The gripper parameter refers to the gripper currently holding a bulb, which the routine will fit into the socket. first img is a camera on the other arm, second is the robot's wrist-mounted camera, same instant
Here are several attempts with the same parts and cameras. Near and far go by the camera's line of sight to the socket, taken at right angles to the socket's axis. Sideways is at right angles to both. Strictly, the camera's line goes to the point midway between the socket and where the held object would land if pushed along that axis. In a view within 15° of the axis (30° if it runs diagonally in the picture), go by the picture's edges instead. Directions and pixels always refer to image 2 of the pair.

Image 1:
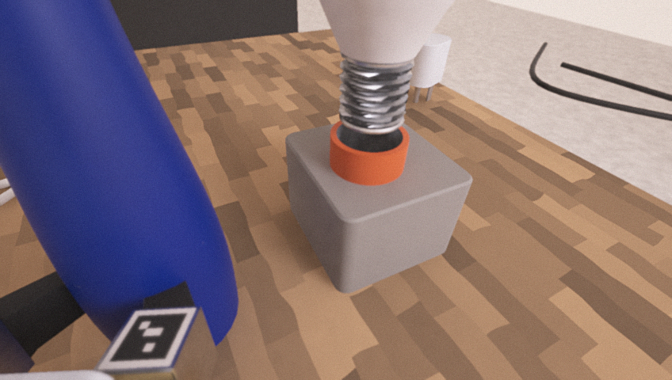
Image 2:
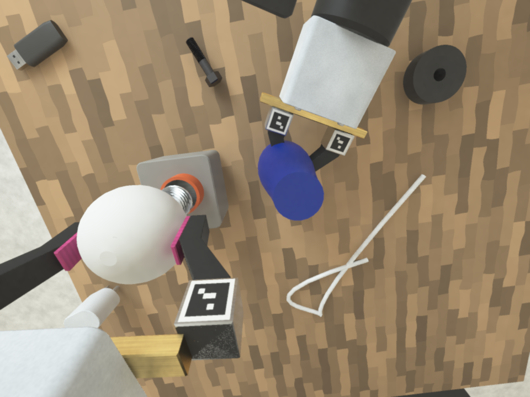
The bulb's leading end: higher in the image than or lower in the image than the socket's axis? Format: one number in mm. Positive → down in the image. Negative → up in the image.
2.2
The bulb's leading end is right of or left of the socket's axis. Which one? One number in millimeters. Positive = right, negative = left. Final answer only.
-0.9
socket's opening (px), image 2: (179, 196)
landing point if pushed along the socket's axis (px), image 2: (178, 199)

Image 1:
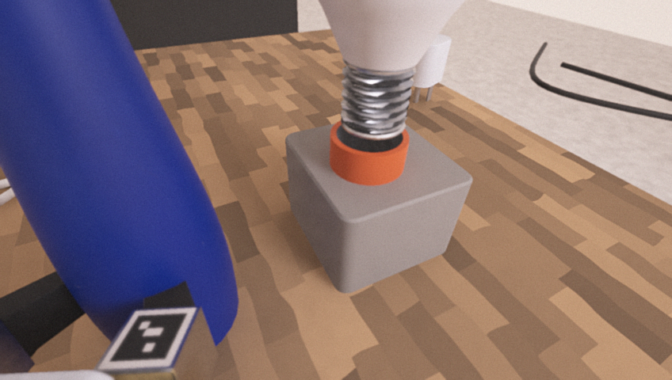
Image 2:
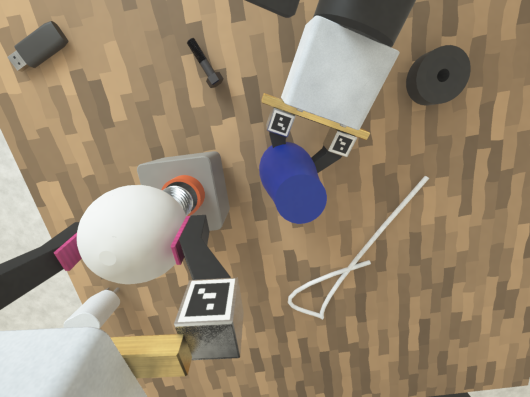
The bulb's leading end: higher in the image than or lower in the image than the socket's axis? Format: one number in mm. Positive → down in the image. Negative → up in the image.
1.7
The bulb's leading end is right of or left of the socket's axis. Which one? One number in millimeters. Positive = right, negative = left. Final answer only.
-1.5
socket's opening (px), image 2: (180, 198)
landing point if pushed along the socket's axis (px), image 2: (178, 200)

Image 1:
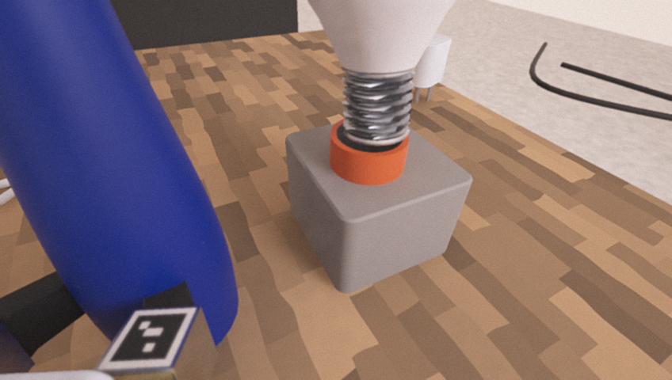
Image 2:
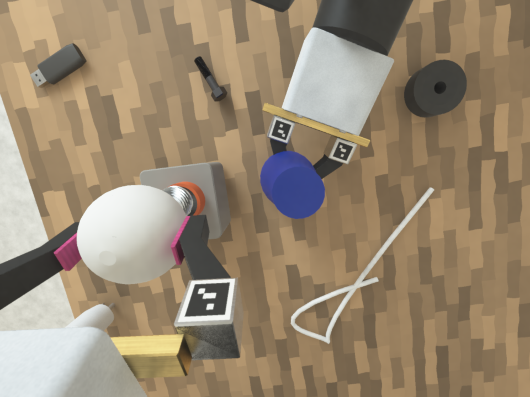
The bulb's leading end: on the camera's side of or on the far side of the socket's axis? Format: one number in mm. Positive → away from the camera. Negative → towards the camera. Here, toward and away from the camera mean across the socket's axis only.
0.7
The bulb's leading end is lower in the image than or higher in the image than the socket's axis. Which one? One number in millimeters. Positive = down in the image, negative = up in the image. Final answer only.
-2.4
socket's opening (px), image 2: (180, 203)
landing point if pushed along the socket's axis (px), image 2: (178, 201)

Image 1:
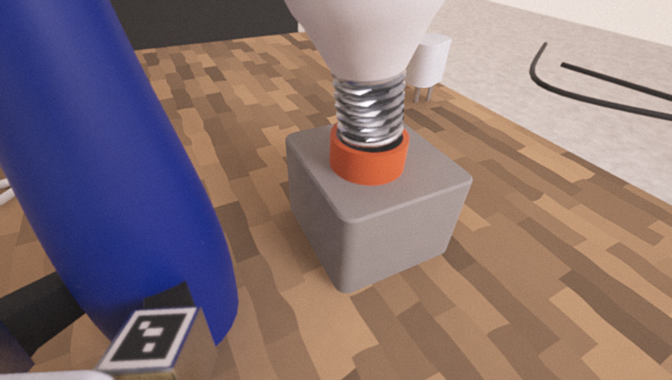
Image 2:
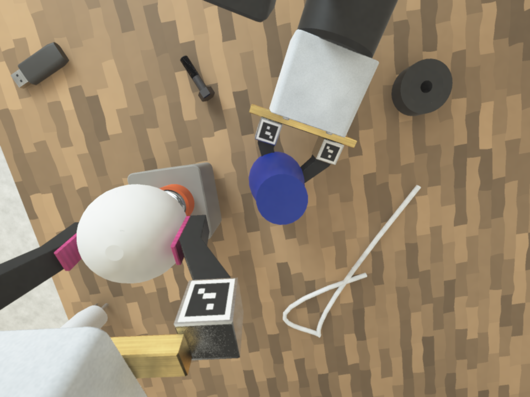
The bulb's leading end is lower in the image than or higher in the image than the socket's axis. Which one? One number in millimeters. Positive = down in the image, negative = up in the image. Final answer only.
-0.1
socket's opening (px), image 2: (168, 206)
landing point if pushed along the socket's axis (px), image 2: (168, 206)

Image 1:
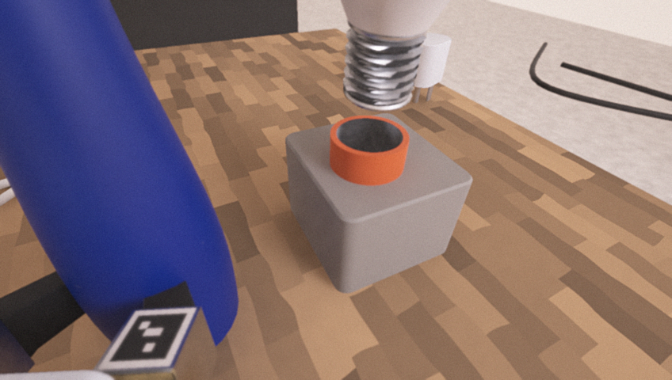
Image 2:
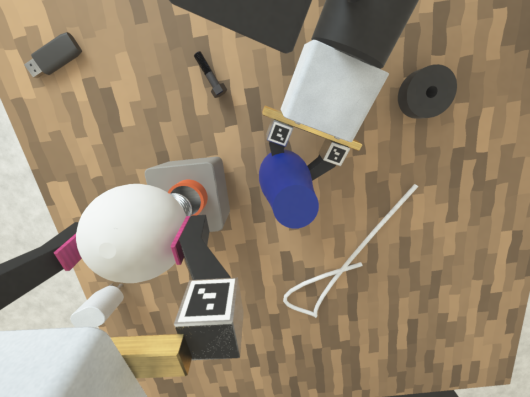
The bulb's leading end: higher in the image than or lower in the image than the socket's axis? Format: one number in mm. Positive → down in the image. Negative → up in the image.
1.6
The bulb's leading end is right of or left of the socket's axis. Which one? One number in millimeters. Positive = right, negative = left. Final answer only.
-1.8
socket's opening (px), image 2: (184, 201)
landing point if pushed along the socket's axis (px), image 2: (183, 203)
